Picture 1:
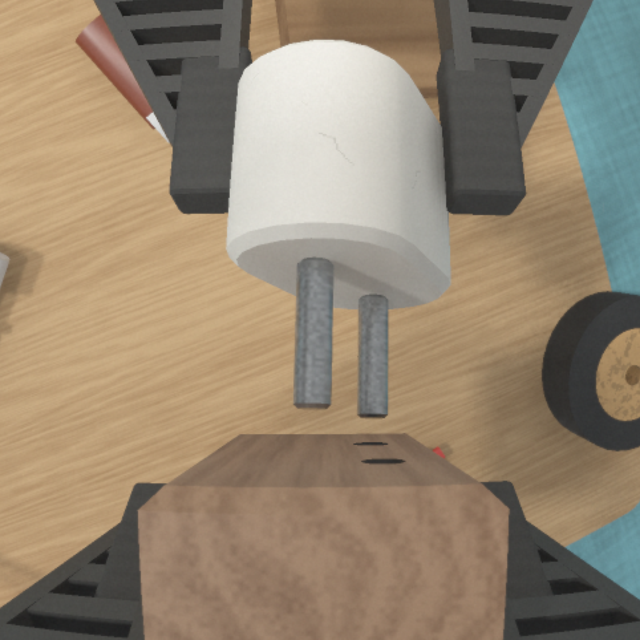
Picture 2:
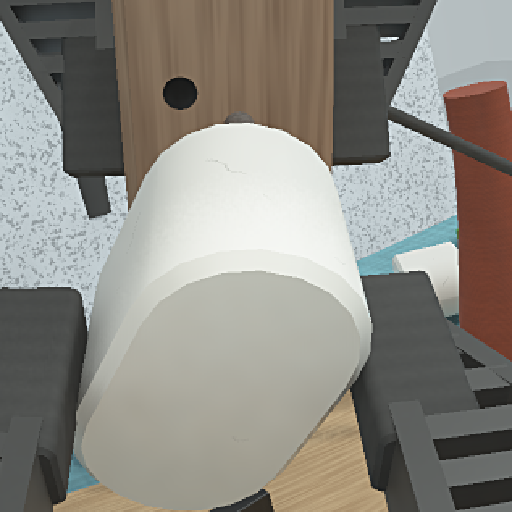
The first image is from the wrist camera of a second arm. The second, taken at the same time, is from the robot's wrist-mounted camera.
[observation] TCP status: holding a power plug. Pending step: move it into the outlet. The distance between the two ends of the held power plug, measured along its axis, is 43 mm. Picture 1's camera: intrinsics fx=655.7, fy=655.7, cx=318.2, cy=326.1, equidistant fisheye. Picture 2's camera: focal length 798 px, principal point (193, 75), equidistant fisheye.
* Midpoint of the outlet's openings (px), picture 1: (376, 451)
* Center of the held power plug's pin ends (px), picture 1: (345, 414)
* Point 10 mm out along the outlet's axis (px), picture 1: (376, 371)
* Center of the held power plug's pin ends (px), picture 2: (210, 179)
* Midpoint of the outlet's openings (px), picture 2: (183, 155)
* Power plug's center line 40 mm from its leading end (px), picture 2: (213, 388)
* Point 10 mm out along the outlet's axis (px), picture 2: (183, 184)
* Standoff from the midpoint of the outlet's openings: 4.6 mm
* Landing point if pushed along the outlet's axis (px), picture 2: (209, 166)
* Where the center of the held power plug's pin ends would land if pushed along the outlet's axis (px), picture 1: (345, 450)
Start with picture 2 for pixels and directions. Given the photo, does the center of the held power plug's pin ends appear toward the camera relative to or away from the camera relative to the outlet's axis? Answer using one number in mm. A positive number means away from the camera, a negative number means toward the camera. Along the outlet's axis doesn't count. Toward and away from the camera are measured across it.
1.9
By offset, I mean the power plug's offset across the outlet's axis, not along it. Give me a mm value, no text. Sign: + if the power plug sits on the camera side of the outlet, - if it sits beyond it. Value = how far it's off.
-1.9
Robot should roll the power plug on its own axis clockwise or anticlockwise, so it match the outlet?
anticlockwise
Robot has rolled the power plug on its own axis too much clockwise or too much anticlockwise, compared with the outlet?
clockwise
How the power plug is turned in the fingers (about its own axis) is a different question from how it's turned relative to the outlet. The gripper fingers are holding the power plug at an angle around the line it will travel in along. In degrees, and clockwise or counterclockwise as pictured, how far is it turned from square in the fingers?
25 degrees, clockwise
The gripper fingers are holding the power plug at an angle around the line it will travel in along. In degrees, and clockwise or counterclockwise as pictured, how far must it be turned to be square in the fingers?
25 degrees, counterclockwise
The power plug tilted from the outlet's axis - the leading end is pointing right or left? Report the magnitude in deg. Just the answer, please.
Right, 1 degree
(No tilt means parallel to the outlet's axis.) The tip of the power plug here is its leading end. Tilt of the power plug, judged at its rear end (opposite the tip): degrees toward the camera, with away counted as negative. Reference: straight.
-7°
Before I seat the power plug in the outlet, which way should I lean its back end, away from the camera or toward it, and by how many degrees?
Toward the camera, by 7 degrees.
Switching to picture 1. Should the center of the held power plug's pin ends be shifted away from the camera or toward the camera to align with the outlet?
Toward
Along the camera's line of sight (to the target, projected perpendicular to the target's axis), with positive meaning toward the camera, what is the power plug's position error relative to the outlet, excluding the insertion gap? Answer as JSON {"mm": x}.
{"mm": -1.7}
